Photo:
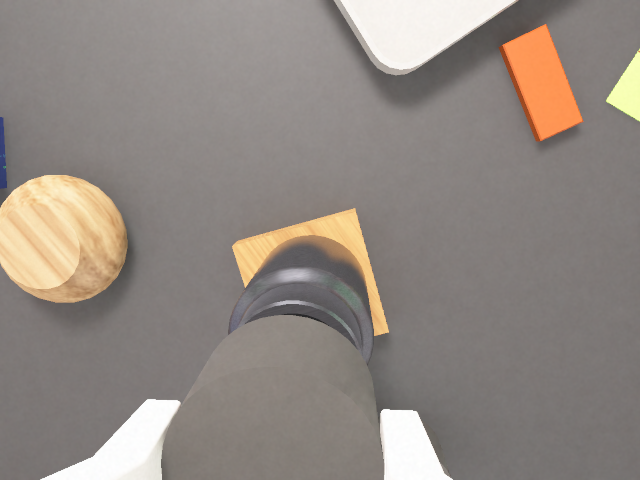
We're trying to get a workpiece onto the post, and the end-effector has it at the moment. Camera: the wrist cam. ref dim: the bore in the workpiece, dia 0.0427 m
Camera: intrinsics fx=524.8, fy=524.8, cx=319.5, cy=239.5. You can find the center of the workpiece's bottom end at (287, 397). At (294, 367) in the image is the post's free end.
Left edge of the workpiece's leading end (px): (202, 379)
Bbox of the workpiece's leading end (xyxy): [201, 315, 373, 475]
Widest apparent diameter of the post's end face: 133 px
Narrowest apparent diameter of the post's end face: 124 px
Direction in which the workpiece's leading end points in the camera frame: [0.04, -0.19, 0.98]
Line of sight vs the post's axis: 24.7°
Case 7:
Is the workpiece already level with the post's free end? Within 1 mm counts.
No
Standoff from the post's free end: 19.6 mm
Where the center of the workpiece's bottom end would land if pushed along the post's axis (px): (294, 366)
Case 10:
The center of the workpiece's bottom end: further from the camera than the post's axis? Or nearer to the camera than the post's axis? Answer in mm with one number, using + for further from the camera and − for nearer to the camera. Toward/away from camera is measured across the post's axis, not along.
-0.5
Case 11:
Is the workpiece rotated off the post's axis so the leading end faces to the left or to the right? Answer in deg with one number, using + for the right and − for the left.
-0.4
